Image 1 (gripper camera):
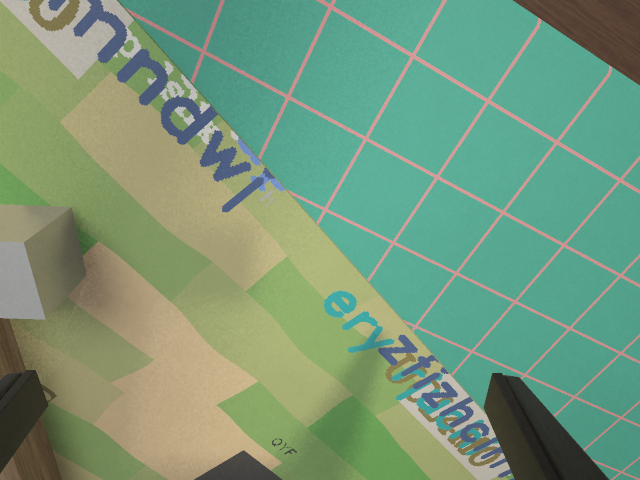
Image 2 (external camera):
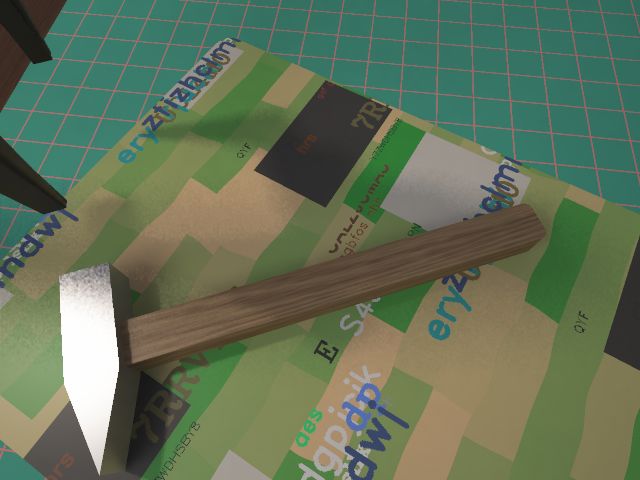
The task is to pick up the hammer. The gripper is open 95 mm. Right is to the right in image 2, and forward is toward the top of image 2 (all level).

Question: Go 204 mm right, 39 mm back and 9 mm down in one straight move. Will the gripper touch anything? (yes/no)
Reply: no
